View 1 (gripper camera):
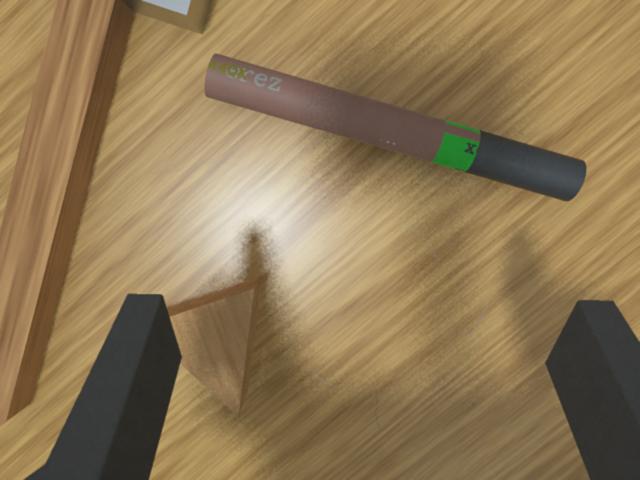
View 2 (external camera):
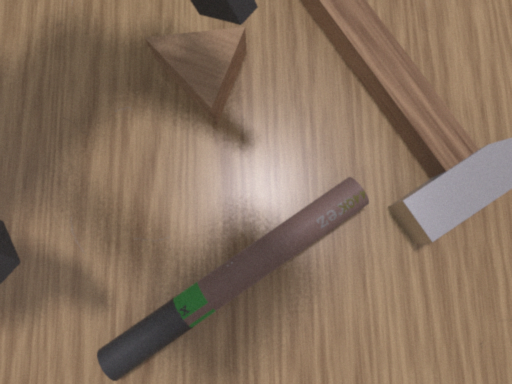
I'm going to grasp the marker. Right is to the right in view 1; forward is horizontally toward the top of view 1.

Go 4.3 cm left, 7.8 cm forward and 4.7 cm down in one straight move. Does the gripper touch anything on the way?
No
